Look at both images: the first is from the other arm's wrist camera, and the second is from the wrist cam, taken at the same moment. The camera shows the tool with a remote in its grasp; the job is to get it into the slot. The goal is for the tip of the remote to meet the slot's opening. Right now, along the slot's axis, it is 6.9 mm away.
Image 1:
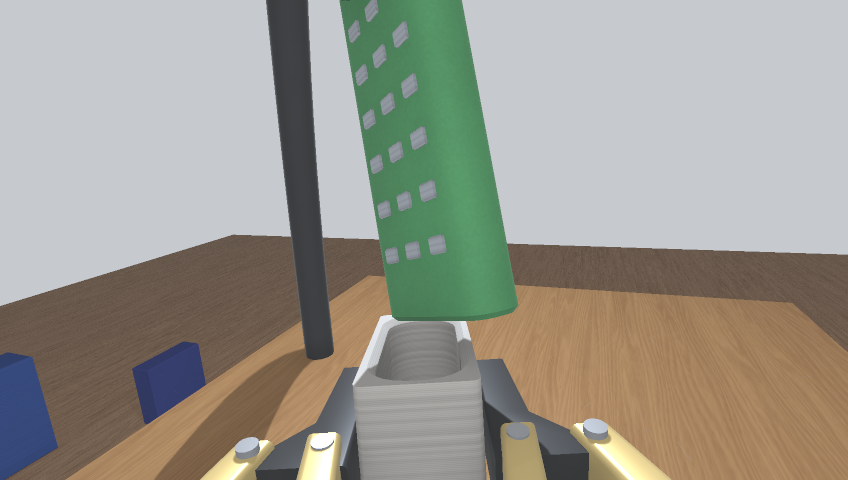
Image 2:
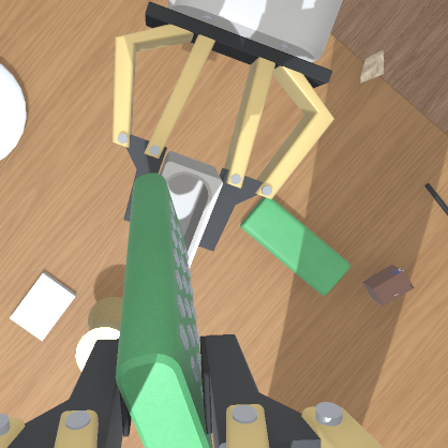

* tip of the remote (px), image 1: (449, 316)
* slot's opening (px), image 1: (419, 340)
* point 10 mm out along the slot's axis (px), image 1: (417, 301)
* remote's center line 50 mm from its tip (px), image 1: (414, 117)
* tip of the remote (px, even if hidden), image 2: (160, 216)
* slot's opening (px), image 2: (174, 226)
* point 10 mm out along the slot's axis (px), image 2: (174, 232)
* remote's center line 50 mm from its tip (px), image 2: (162, 284)
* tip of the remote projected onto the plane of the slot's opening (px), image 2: (160, 212)
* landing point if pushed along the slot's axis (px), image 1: (451, 343)
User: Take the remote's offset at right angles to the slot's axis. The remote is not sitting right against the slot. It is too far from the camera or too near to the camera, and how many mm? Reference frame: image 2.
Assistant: Too near to the camera, by 5.9 mm.
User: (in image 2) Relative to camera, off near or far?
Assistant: Near
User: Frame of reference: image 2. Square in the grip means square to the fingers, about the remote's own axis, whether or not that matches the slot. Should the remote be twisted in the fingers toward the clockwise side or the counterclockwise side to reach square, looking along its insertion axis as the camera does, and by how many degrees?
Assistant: the clockwise side, 13 degrees
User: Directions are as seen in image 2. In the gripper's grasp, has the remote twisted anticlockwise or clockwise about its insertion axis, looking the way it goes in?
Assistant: Anticlockwise
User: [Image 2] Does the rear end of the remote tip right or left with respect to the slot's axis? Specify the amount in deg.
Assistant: right, 3°
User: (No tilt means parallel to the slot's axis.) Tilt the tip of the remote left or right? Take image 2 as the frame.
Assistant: Right
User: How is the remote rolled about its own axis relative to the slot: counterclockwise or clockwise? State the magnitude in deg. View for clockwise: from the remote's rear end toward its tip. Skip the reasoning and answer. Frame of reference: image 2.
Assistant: counterclockwise, 36°
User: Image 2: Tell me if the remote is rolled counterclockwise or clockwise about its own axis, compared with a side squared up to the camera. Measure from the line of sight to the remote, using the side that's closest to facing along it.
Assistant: counterclockwise
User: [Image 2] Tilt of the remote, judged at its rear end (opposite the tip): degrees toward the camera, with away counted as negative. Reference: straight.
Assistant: -11°
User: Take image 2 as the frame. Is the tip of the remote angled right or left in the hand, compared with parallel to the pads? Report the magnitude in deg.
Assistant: left, 2°
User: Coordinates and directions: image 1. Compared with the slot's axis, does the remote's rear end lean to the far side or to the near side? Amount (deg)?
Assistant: far side, 9°
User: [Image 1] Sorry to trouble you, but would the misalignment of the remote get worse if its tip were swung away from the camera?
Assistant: No
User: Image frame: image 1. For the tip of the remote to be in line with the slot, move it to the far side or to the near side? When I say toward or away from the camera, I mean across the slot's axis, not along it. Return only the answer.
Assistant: far side
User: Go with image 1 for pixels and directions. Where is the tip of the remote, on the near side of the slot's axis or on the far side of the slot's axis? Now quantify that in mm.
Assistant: near side, 3.9 mm
